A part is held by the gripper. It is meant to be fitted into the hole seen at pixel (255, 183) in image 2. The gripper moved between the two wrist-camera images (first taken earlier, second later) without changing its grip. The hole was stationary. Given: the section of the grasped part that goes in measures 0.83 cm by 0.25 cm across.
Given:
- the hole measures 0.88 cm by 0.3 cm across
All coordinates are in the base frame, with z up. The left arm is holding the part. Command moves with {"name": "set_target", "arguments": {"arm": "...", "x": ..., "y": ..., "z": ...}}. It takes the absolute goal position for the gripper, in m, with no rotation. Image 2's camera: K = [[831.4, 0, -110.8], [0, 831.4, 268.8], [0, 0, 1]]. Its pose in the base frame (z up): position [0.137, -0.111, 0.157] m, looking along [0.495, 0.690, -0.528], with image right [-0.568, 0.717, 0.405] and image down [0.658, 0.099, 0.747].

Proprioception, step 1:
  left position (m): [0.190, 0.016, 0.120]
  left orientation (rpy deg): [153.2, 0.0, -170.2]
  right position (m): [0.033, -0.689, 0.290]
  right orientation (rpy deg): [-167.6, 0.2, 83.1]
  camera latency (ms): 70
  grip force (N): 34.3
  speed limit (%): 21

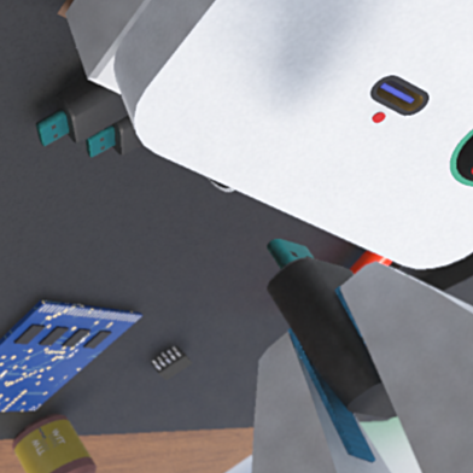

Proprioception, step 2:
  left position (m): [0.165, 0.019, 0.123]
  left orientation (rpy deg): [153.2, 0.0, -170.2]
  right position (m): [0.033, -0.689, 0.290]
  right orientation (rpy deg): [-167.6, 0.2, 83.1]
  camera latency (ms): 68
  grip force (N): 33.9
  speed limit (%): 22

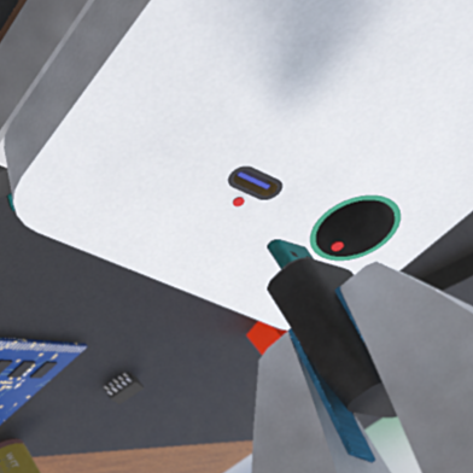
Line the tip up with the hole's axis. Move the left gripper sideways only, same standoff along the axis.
{"name": "set_target", "arguments": {"arm": "left", "x": 0.164, "y": 0.019, "z": 0.123}}

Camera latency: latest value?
68 ms
